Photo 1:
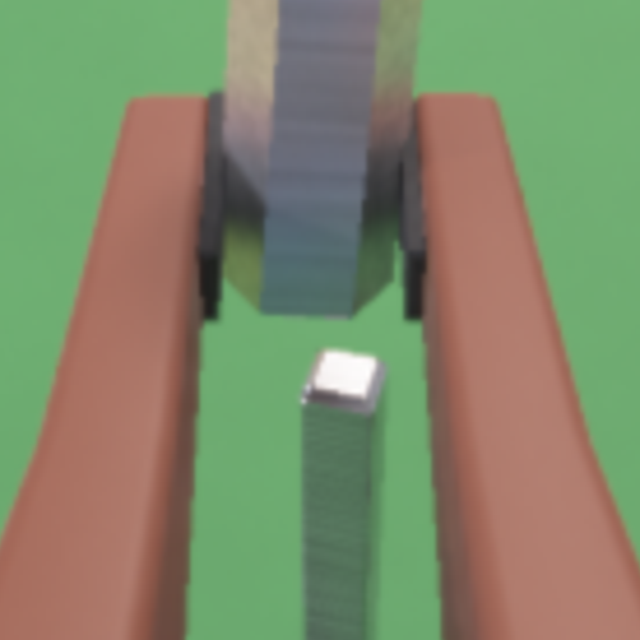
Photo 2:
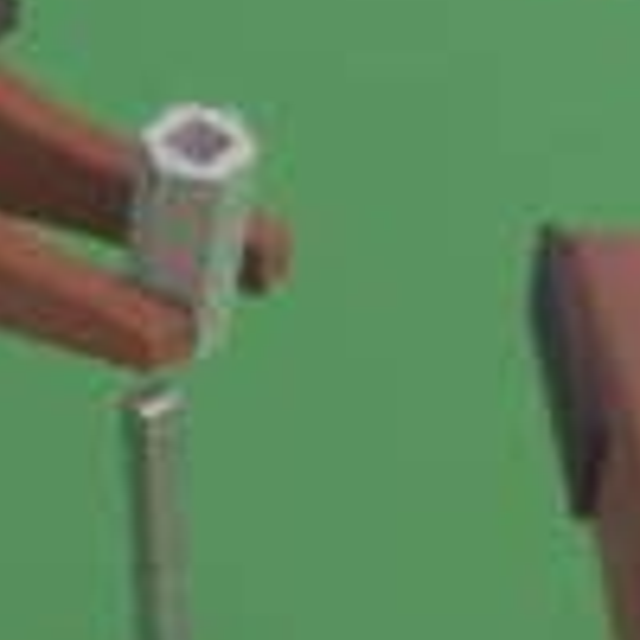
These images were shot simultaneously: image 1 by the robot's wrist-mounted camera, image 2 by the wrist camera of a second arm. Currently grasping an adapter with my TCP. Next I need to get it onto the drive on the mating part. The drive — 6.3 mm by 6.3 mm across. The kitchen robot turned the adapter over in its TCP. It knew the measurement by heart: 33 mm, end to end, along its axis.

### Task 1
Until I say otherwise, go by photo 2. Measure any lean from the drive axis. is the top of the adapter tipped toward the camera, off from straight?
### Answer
yes

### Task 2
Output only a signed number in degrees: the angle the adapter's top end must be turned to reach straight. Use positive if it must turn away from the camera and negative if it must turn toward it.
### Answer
11.4

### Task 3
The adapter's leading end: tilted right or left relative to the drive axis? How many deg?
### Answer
left, 6.9 degrees

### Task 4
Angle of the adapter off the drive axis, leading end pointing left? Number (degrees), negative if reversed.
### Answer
6.9

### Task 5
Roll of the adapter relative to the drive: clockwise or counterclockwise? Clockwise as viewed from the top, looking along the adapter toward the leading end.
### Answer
counterclockwise

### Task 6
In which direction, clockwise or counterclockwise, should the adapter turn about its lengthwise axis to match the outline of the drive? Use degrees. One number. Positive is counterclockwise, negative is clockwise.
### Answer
-15.9

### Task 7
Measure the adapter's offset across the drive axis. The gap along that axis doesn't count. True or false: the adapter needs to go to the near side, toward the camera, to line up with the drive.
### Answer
True
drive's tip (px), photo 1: (344, 373)
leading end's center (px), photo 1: (304, 279)
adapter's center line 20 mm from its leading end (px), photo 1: (322, 53)
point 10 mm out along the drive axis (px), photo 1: (346, 287)
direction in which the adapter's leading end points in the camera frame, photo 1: [-0.06, 0.88, 0.48]
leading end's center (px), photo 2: (173, 329)
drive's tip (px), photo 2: (150, 392)
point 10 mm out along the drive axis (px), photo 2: (147, 332)
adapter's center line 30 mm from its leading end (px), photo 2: (196, 162)
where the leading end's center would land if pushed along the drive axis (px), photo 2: (176, 384)
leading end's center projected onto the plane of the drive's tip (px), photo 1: (305, 358)
